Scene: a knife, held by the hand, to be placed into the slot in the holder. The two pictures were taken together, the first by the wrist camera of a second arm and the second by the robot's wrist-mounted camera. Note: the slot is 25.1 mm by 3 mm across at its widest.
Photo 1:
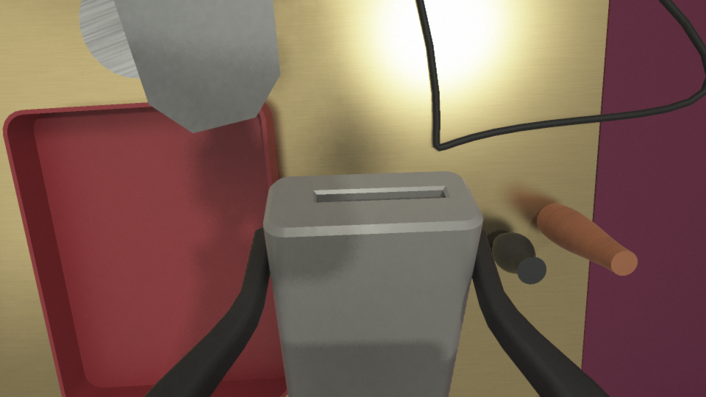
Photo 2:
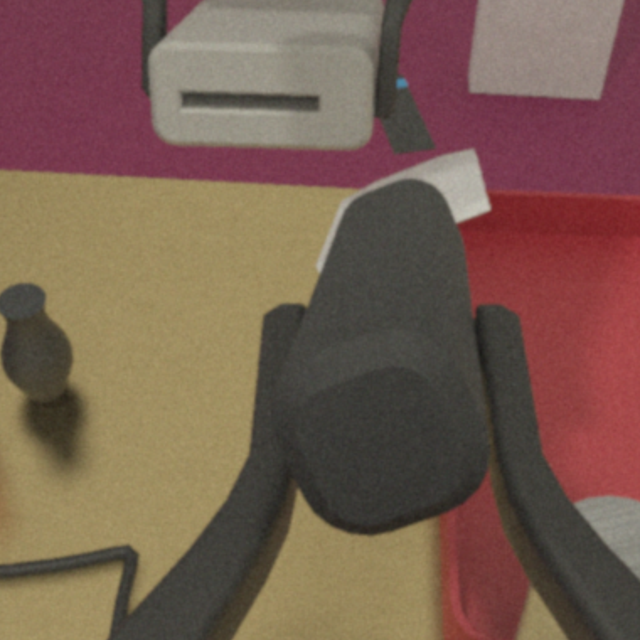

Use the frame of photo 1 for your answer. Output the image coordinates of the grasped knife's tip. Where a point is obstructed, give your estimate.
(224, 124)

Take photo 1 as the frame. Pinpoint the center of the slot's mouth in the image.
(381, 193)

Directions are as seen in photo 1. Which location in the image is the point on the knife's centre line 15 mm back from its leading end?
(208, 49)

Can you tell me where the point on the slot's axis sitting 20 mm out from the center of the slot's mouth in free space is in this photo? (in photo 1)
(384, 96)

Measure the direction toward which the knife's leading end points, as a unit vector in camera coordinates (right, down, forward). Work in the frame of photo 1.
[-0.02, 0.72, 0.69]

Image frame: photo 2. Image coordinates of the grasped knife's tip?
(409, 170)

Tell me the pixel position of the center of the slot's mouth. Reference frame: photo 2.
(249, 103)

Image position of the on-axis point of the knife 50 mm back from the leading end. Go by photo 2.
(402, 239)

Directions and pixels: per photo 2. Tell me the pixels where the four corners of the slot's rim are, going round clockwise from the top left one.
(180, 93), (318, 97), (318, 113), (181, 109)

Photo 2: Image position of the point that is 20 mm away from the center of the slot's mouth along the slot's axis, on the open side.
(231, 137)

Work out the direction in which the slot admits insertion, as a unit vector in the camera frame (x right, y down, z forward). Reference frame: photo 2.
[0.03, -0.39, 0.92]

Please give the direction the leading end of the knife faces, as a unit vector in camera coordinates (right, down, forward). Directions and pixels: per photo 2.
[0.04, -0.24, 0.97]

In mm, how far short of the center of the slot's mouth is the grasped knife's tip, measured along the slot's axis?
12.1 mm

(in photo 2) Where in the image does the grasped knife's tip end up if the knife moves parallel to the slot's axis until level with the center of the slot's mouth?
(410, 148)

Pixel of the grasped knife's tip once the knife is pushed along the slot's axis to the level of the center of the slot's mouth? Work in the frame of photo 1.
(234, 178)

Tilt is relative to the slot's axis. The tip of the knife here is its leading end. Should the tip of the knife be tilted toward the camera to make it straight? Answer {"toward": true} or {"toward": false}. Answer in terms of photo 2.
{"toward": true}

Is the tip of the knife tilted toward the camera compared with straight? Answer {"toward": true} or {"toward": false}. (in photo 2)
{"toward": false}

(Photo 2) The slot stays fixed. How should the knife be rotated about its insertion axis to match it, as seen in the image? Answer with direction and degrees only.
clockwise 24 degrees

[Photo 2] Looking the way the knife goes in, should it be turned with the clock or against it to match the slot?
With it

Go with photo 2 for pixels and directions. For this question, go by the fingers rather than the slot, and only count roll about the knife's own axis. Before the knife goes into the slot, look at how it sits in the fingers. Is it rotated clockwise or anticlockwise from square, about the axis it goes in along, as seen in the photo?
It's rotated anticlockwise from square.

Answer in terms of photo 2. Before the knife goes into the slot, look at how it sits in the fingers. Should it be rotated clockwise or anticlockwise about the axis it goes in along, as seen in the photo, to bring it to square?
It should be rotated clockwise.

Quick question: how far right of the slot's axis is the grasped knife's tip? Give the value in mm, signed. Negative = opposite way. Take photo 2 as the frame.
30.5

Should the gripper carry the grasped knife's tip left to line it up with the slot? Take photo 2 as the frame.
Yes

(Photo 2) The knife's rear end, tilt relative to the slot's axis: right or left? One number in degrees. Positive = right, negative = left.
-3

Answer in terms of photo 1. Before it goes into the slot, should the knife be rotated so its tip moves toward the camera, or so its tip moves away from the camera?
It should be rotated so its tip moves toward the camera.
